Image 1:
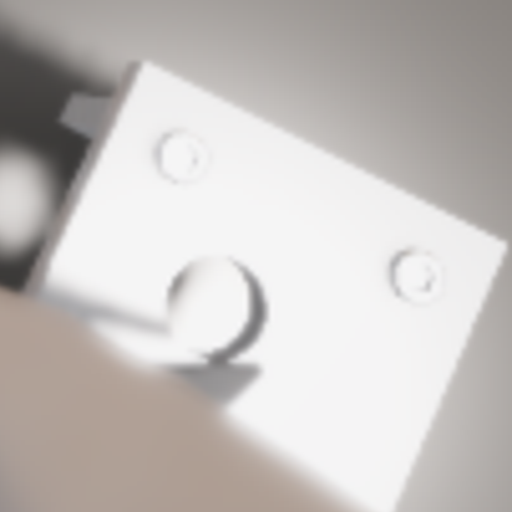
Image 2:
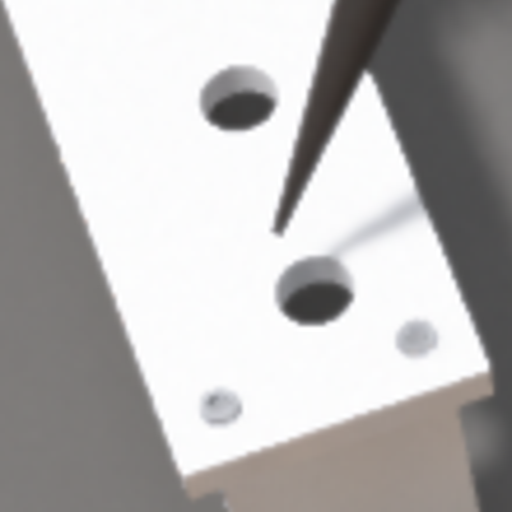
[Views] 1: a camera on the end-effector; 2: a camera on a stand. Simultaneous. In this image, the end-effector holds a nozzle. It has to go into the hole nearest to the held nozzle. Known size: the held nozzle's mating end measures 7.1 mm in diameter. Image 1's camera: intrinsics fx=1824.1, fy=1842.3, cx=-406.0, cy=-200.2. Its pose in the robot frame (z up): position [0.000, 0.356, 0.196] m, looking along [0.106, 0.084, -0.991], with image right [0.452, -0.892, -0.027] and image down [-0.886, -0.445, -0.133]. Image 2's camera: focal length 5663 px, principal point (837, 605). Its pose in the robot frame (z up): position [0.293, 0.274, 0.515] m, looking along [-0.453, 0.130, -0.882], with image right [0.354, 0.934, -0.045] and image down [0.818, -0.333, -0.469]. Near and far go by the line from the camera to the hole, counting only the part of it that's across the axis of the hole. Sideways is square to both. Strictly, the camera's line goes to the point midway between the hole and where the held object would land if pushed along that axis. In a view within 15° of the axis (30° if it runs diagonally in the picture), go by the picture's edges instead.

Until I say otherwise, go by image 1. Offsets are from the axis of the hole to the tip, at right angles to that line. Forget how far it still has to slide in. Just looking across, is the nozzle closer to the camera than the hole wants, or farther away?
farther away

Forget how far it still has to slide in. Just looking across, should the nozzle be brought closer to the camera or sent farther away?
closer

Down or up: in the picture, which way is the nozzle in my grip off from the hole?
down

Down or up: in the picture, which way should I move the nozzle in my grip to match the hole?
up

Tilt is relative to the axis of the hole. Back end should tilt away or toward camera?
away

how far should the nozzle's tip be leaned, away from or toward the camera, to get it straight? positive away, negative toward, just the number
-30°
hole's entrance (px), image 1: (217, 307)
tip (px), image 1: (254, 370)
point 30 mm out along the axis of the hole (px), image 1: (367, 376)
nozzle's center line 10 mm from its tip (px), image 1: (219, 384)
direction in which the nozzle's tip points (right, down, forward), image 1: [0.54, 0.16, 0.83]
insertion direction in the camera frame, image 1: [0.03, 0.13, 0.99]
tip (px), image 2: (277, 231)
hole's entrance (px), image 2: (314, 291)
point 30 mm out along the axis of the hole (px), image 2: (273, 122)
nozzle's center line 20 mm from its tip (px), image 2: (338, 70)
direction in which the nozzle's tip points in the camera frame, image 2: [-0.35, 0.71, 0.61]
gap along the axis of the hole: 7.5 mm
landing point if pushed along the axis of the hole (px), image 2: (287, 272)
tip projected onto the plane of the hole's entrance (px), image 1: (222, 353)

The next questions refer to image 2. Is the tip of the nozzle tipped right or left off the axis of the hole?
left

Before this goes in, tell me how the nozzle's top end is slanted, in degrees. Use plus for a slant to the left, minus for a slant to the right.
-27°

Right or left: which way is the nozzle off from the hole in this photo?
It's off to the left.

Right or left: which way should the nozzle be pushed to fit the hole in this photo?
It should be pushed to the right.
